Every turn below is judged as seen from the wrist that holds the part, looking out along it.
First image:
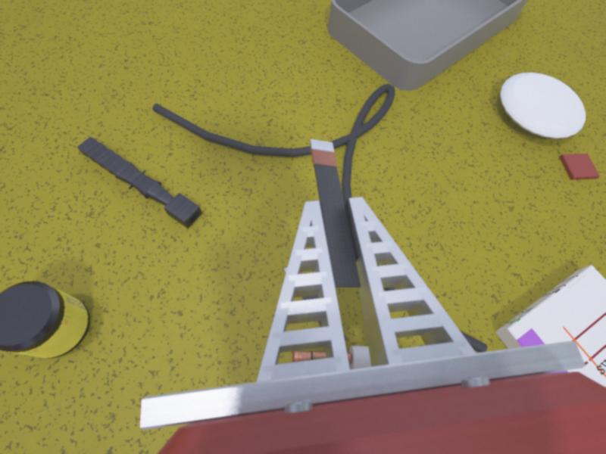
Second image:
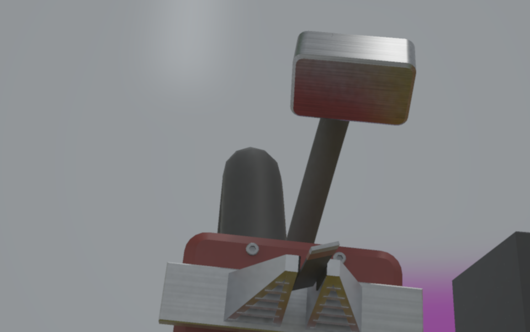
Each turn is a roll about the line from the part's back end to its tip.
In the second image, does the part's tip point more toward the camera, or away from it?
toward
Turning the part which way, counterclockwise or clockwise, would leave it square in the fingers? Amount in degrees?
18 deg counterclockwise
